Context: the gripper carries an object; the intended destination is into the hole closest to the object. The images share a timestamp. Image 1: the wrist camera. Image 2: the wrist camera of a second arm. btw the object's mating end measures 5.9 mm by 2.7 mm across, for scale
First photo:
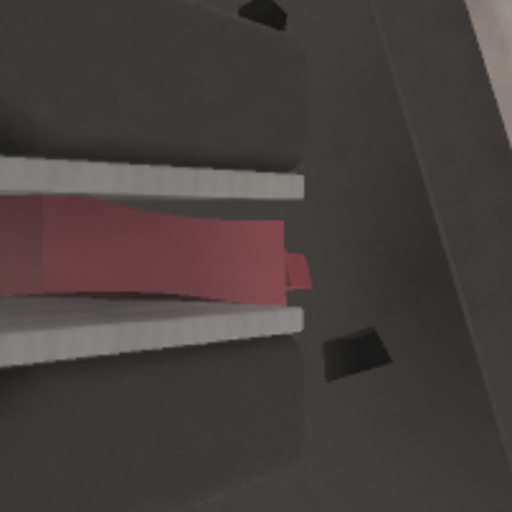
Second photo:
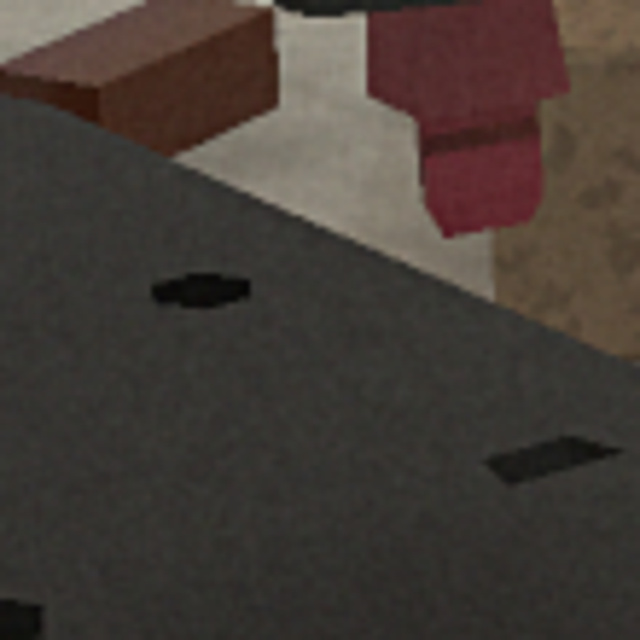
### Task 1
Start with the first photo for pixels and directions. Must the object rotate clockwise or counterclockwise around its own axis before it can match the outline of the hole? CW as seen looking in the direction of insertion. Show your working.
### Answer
Across its tip, its midline runs from (288, 262) to (288, 287)
Matched to the hole, that would run from (285, 262) to (291, 286)
So it's rolled about 13° clockwise
Answer: counterclockwise

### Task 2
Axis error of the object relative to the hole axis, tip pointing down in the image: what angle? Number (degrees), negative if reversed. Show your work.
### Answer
Tip at (288, 274)
30 mm back along its center line: (35, 246)
If it were straight, that would be at (46, 288)
The difference has a component of 43.3 px up in the image
At about 15.62 px/mm, that's 43.3 / 15.62 = 2.8 mm
Its rear end leans asin(2.8 / 30) = 5° that way, so its tip points down in the image
Answer: 5

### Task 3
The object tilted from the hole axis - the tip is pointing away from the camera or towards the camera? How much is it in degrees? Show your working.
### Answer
Tip at (288, 274)
30 mm back along its center line: (35, 246)
If it were straight, that would be at (46, 288)
The difference has a component of 8.2 px away from the camera
At about 11.95 px/mm, that's 8.2 / 11.95 = 0.7 mm
Its rear end leans asin(0.7 / 30) = 1° that way, so its tip points towards the camera
Answer: 1° towards
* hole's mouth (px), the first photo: (353, 353)
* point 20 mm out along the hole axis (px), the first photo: (224, 373)
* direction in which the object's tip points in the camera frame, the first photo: [0.60, 0.09, 0.79]
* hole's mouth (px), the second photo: (546, 458)
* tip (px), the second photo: (479, 226)
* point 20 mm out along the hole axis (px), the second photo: (538, 52)
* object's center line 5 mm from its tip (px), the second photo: (470, 125)
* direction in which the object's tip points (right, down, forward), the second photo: [0.11, 0.96, 0.24]
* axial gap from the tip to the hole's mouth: 9.4 mm
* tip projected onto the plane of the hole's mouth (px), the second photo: (484, 409)
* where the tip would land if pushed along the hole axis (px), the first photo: (344, 271)
